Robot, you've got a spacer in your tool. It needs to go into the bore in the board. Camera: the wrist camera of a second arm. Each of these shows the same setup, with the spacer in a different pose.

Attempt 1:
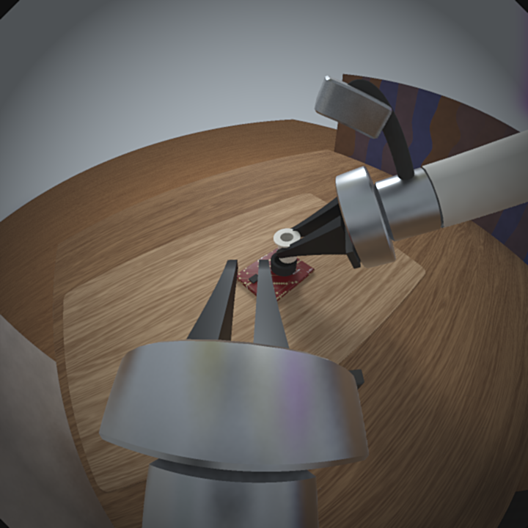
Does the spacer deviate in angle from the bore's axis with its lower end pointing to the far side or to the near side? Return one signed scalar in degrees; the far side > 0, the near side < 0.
5
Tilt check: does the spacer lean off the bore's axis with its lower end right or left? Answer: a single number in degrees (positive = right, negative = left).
6
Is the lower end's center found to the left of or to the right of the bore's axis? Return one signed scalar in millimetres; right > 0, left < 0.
4.0
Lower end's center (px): (288, 256)

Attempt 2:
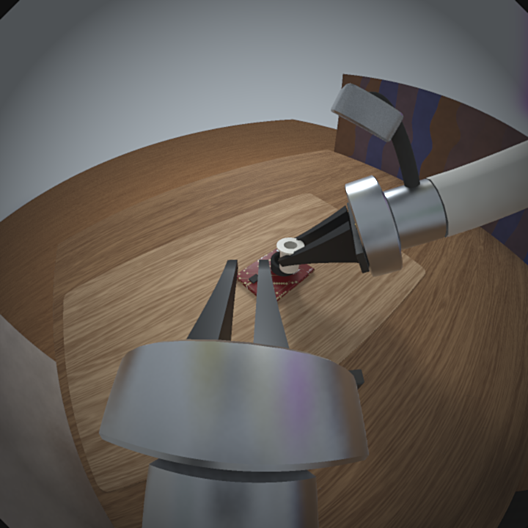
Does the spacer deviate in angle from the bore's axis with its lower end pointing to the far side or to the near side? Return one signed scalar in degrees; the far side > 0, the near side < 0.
-4
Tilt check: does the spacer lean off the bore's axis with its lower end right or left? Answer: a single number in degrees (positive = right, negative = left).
2
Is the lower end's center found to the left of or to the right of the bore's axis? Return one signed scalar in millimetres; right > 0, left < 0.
6.0
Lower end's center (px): (289, 267)

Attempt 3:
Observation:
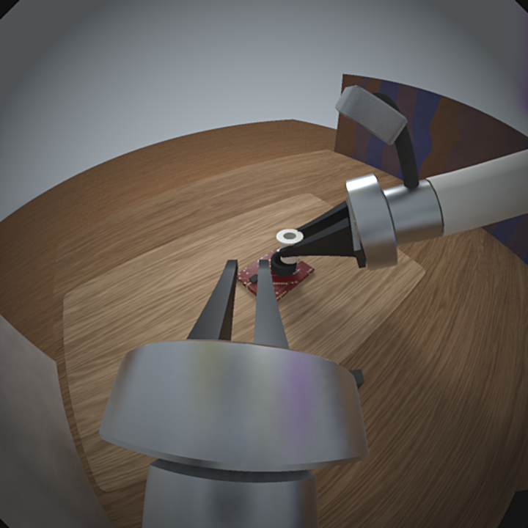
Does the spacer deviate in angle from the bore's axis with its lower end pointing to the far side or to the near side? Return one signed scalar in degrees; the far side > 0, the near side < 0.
-4
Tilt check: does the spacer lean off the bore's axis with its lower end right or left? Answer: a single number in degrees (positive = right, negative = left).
5
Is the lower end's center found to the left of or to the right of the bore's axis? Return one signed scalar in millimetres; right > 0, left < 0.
6.0
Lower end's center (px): (289, 257)

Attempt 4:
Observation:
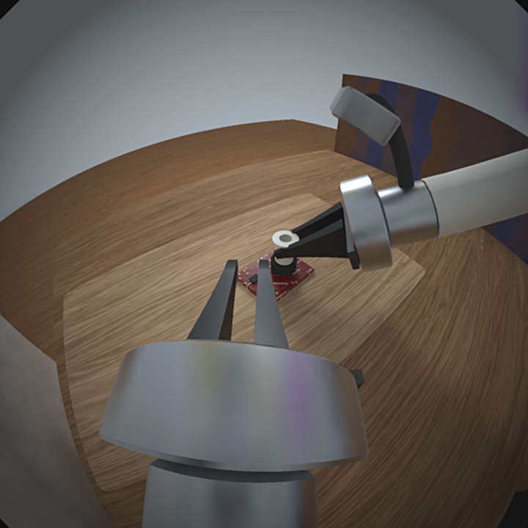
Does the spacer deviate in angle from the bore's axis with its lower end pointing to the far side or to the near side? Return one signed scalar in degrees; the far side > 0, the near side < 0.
0
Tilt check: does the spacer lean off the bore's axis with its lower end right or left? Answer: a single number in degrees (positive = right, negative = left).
0
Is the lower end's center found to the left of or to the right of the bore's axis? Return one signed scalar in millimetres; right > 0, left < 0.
0.0
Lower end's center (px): (284, 258)
